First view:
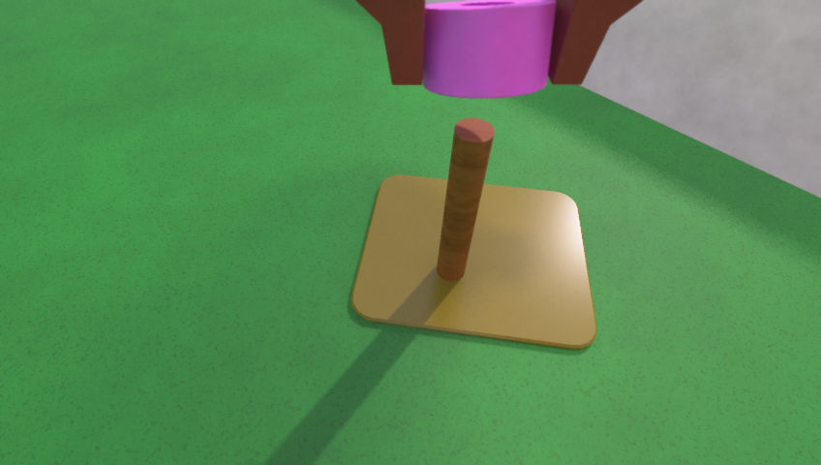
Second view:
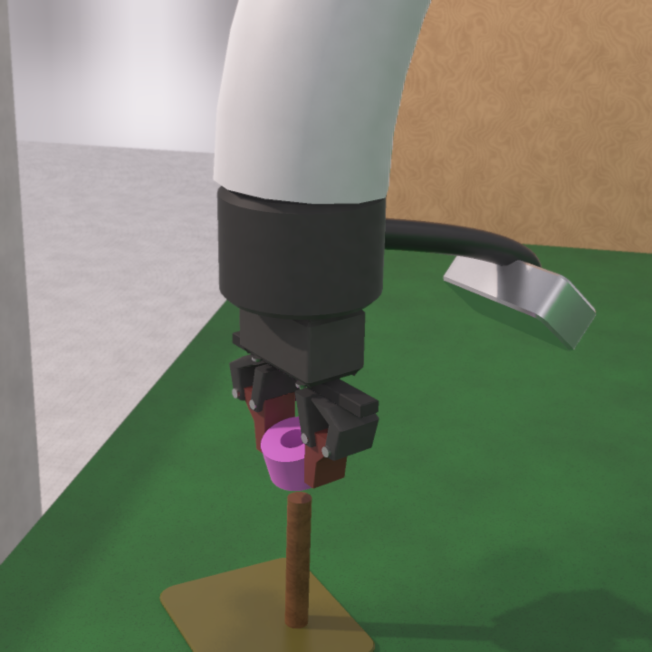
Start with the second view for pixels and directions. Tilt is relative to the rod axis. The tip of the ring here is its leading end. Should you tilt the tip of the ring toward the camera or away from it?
toward

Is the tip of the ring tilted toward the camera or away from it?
away

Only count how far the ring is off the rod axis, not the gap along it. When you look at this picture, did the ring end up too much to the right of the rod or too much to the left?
right

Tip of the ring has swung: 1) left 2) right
2

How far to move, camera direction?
1 mm toward the camera.

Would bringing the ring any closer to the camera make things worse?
No

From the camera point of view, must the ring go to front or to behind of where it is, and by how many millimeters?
To front, 1 mm
